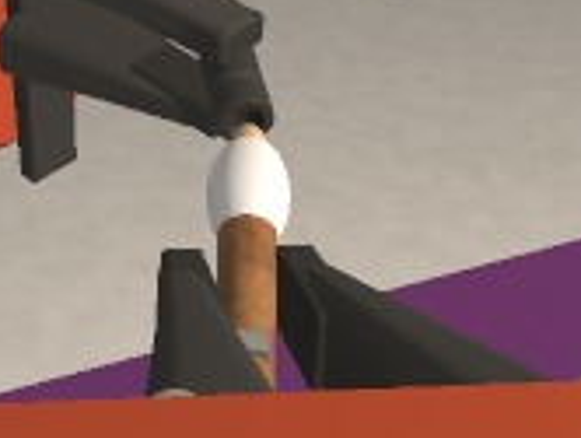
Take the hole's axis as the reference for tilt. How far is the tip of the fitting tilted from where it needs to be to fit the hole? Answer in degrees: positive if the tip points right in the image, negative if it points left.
+10°

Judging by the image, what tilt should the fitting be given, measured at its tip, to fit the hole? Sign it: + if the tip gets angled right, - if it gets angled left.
-10°

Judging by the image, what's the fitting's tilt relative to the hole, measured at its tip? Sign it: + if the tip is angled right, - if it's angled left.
10°
